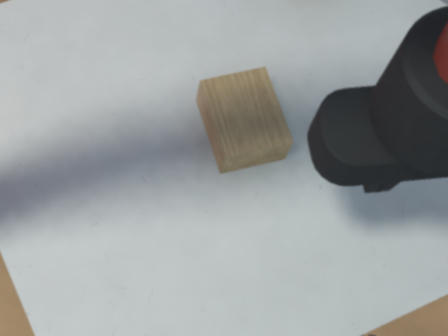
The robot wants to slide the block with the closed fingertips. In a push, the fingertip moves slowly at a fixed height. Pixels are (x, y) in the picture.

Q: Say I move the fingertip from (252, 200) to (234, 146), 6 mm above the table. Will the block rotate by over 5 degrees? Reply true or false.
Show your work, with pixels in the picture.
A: In the picture, it goes mostly up.
The center of mass is at (242, 120). Projected to the push's height, it's at (240, 125).
The push's line passes left of the center of mass.
Pushing up, left of the center of mass, turns it clockwise.
Answer: true
